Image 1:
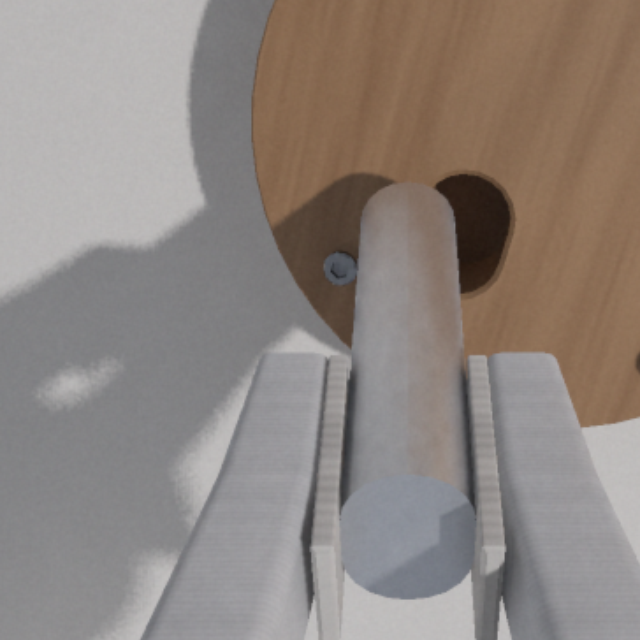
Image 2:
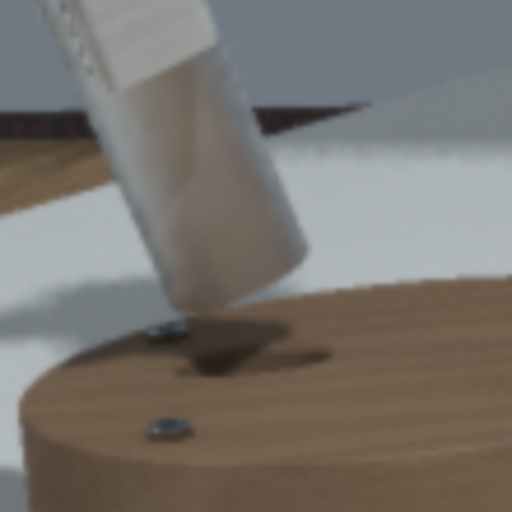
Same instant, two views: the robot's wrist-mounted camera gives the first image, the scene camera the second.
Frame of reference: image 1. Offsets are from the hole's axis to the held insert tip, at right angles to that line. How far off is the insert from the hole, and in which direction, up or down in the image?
1.4 mm up
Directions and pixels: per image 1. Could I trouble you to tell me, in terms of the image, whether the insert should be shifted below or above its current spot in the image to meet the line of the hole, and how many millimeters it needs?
Below, 1.4 mm
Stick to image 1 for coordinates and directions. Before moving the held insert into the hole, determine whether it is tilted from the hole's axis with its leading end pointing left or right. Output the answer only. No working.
Left
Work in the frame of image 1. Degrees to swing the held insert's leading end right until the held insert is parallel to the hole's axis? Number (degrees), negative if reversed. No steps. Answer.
8
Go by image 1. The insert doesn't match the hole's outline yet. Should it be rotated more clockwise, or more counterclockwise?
It should be rotated more clockwise.
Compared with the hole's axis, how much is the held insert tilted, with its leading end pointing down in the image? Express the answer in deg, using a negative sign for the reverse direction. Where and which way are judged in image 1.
-19
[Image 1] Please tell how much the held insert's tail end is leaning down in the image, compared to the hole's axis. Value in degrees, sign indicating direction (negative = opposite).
19
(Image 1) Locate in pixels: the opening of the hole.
(459, 236)
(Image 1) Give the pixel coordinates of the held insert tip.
(407, 239)
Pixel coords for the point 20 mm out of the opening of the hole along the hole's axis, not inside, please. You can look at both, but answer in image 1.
(445, 270)
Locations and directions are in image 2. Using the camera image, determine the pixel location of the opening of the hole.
(252, 359)
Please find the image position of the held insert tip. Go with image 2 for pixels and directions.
(240, 275)
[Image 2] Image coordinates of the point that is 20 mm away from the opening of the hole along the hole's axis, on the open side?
(234, 193)
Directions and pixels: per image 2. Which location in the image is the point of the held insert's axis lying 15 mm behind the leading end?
(193, 167)
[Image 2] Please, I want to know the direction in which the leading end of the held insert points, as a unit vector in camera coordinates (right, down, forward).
[0.36, 0.88, 0.32]
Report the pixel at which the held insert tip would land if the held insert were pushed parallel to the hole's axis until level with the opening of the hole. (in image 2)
(247, 347)
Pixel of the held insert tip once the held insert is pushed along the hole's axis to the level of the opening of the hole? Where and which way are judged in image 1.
(416, 226)
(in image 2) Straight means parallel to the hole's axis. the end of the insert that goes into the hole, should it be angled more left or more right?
left
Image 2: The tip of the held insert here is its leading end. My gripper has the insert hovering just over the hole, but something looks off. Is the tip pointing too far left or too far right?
Too far right.
